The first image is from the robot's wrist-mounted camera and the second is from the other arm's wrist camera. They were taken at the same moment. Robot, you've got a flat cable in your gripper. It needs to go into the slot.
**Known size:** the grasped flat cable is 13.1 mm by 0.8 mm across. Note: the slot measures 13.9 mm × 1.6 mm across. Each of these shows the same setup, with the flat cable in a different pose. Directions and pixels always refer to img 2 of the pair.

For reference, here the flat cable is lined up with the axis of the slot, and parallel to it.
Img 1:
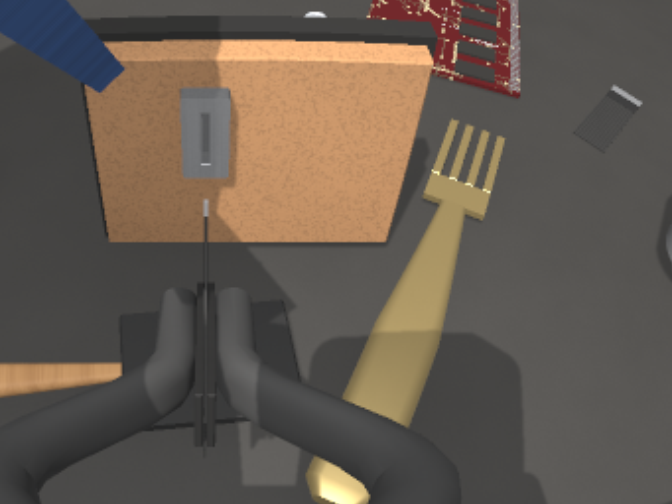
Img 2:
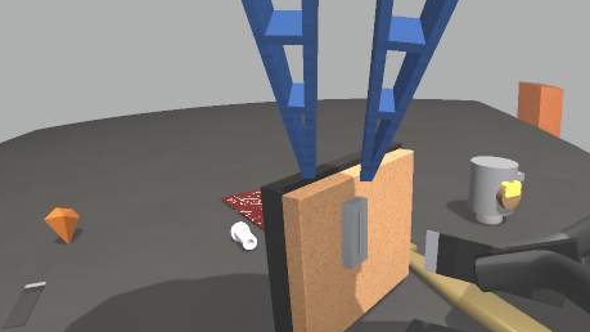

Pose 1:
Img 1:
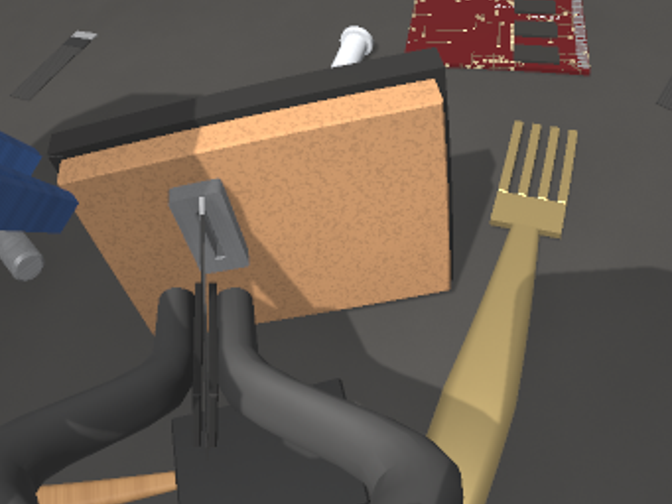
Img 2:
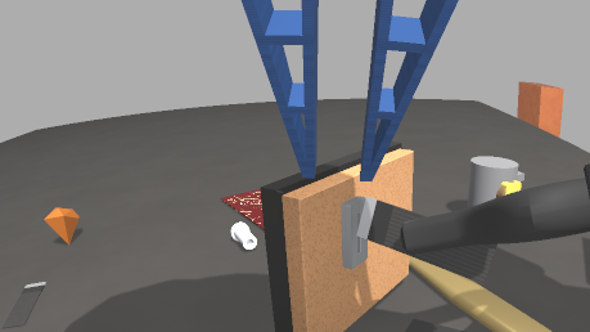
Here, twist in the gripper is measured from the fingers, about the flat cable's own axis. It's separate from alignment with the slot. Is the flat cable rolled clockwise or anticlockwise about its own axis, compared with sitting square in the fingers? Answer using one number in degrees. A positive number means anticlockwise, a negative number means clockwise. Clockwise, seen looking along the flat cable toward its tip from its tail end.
0
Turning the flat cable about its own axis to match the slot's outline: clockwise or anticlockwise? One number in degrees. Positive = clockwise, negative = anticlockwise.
-16
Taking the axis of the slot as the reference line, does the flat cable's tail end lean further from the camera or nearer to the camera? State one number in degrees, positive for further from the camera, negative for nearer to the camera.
3
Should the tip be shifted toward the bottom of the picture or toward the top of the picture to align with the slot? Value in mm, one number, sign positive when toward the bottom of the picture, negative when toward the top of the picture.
6
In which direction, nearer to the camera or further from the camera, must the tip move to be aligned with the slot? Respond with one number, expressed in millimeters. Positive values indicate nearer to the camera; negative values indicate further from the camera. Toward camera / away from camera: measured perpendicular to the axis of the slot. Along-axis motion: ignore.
-3
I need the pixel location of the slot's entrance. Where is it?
(359, 233)
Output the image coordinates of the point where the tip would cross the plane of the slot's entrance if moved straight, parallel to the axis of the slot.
(359, 215)
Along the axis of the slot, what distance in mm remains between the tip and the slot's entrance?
1 mm

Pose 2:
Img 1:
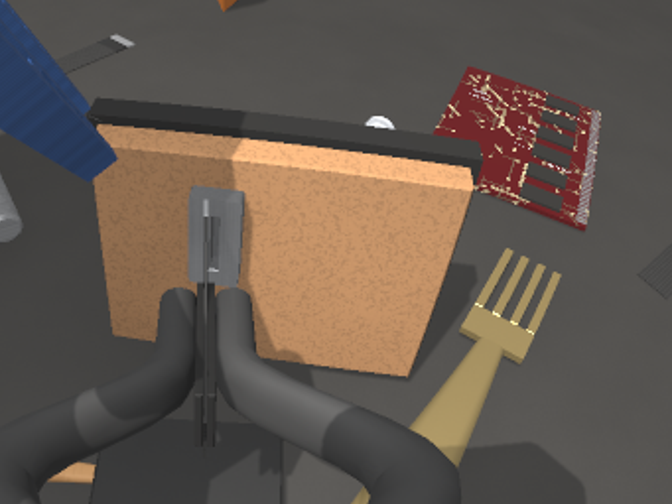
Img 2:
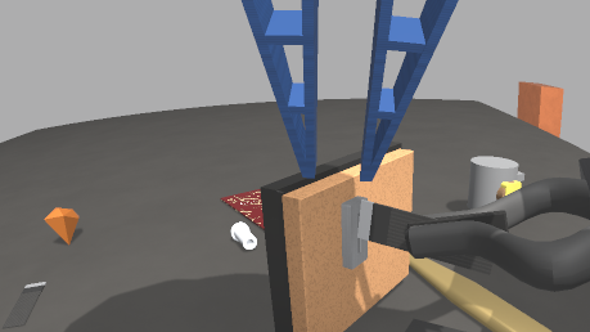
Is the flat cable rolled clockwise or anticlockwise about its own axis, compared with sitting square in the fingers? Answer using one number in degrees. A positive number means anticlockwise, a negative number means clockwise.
0
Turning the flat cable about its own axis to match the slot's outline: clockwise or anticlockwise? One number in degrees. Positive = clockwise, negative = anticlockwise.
0
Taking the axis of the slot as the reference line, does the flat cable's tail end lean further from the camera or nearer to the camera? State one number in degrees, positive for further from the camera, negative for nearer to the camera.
12
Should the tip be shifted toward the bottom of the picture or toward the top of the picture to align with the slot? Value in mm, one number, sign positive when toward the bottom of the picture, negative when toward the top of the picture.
5
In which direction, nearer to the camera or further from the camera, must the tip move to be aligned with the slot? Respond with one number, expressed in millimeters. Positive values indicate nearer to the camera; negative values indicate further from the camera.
-4
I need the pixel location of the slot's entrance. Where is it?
(359, 233)
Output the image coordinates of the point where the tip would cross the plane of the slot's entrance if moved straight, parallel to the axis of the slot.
(357, 218)
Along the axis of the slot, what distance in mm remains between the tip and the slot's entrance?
1 mm

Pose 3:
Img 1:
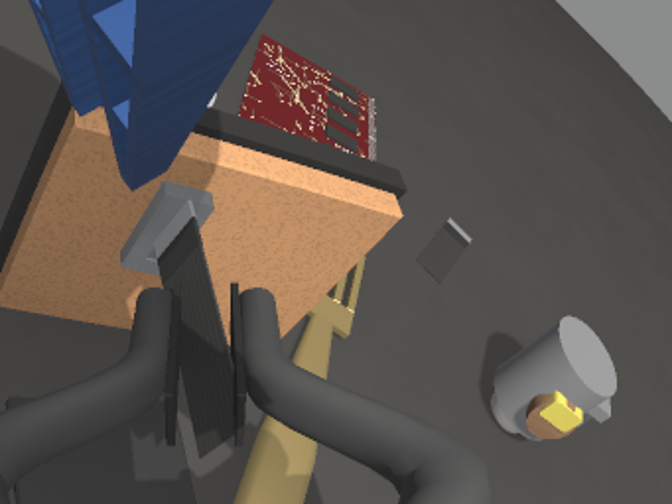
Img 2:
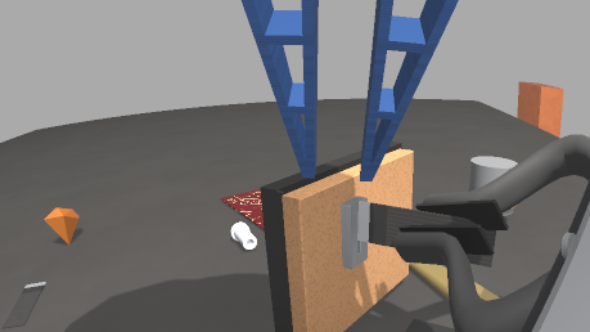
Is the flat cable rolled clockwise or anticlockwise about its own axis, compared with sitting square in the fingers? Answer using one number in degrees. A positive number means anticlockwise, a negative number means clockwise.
-32
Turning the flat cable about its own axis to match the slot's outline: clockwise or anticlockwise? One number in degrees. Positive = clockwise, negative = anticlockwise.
-5
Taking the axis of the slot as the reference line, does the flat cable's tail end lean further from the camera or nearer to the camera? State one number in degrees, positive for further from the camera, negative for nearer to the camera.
5
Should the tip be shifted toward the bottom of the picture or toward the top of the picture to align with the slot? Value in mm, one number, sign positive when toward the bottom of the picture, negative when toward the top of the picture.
4
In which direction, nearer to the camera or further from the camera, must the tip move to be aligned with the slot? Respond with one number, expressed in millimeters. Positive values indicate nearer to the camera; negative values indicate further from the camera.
-3
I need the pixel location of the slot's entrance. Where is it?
(359, 233)
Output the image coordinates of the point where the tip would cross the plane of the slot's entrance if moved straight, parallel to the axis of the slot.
(357, 220)
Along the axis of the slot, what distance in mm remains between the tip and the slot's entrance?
0 mm
